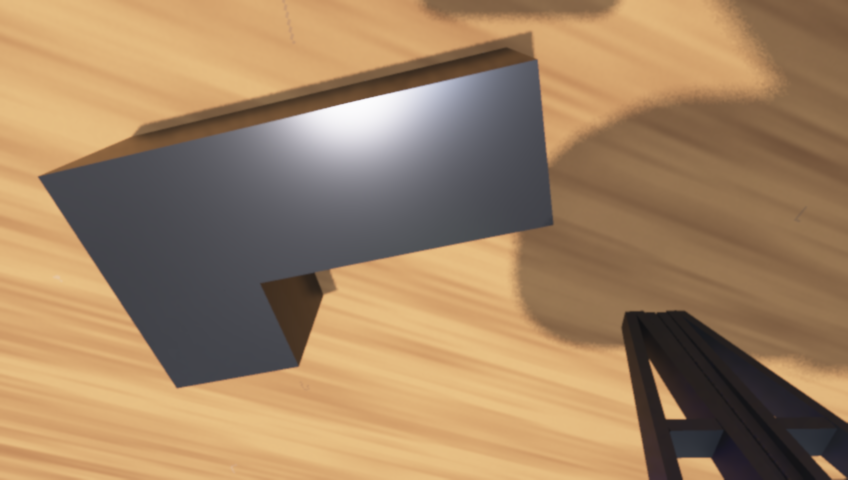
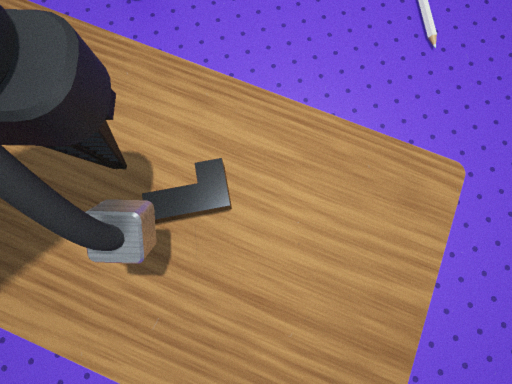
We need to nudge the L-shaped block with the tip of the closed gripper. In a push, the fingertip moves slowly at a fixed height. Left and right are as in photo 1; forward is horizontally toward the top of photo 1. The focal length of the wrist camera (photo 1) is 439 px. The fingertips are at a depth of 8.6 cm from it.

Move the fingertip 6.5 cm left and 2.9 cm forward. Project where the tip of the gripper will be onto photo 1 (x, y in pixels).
(300, 176)

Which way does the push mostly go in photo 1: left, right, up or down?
left

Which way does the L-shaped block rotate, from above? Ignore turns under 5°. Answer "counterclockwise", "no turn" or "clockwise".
counterclockwise
